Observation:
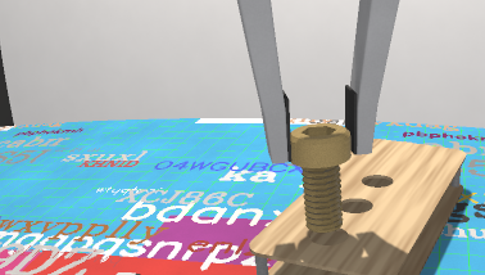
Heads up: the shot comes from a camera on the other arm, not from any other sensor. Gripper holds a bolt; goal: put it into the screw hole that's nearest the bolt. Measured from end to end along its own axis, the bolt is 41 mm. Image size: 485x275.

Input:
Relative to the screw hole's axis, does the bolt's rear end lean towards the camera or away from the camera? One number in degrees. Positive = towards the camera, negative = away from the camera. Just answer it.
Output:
-1
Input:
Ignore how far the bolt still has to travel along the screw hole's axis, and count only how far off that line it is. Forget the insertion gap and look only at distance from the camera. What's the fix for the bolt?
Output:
Move it toward the camera.
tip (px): (324, 225)
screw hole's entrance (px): (328, 235)
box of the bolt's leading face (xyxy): [307, 217, 341, 232]
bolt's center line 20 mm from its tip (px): (321, 181)
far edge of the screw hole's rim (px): (328, 226)
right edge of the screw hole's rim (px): (348, 235)
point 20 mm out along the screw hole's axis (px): (327, 192)
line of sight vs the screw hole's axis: 61°
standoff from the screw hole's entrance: 0.30 cm
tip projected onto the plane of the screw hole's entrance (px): (324, 231)
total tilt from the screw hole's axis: 2°
